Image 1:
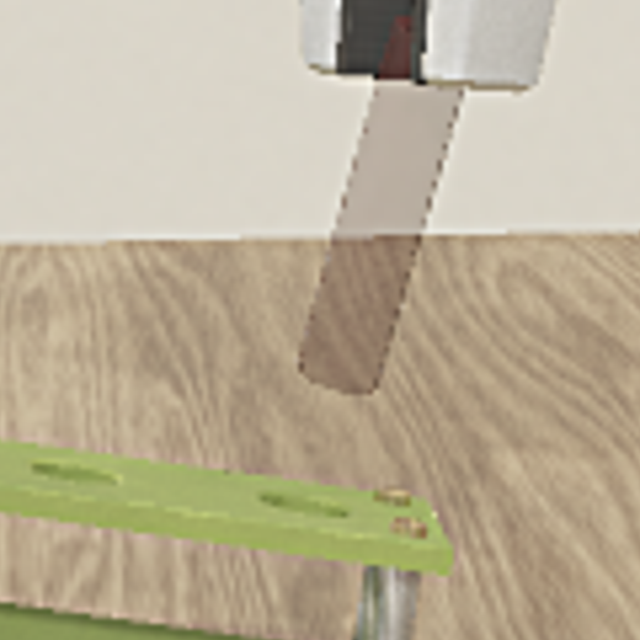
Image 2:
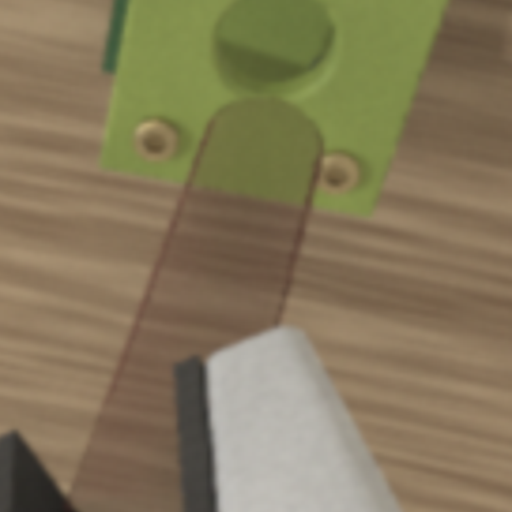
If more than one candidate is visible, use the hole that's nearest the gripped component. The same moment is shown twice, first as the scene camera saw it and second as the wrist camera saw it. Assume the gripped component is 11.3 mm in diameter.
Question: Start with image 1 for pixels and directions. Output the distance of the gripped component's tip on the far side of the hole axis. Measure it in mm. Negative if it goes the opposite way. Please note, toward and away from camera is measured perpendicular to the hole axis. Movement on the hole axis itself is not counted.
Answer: -0.6
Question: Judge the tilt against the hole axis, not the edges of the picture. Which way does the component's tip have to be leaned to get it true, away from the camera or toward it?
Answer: Toward
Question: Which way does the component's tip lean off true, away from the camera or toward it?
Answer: Away
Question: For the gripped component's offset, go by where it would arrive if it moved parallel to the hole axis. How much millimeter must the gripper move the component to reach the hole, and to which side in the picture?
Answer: 1.4 mm to the left
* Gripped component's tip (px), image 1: (335, 379)
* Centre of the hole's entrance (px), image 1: (306, 503)
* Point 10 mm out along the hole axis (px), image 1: (317, 429)
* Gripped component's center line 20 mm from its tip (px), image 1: (375, 239)
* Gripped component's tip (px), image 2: (264, 143)
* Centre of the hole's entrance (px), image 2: (275, 46)
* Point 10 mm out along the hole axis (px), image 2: (276, 94)
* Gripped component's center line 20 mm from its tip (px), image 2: (221, 279)
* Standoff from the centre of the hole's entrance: 17.1 mm
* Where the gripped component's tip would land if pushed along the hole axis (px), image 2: (265, 57)
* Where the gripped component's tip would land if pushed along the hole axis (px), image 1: (316, 506)
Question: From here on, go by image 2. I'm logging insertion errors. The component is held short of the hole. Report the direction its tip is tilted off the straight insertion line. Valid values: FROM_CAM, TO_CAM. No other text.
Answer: TO_CAM
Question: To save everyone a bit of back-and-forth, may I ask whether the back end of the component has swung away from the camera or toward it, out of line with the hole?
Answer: Away
